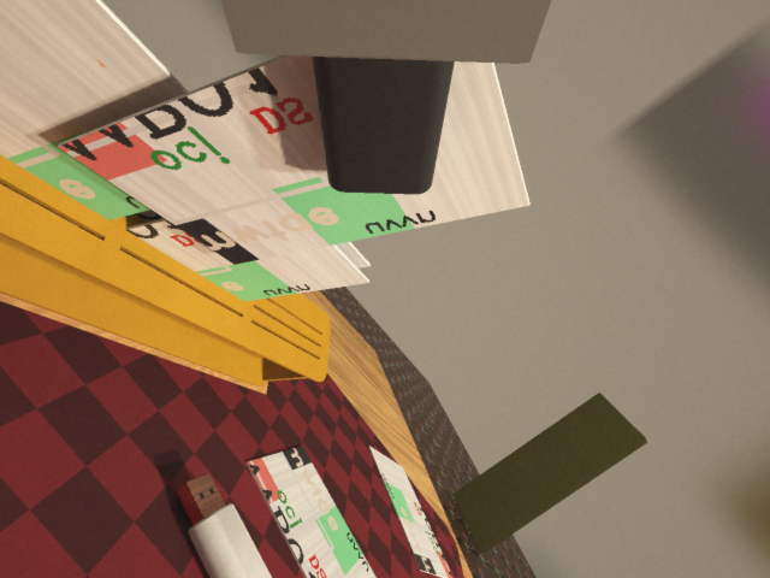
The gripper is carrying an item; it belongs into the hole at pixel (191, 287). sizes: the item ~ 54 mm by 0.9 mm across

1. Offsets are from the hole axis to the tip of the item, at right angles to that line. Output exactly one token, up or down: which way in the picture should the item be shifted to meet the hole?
down

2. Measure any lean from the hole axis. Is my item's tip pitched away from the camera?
Yes.

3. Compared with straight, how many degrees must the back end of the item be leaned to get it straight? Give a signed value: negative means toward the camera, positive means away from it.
+2°

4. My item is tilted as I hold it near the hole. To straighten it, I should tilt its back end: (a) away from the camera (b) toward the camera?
a

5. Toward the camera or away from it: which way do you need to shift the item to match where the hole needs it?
Away
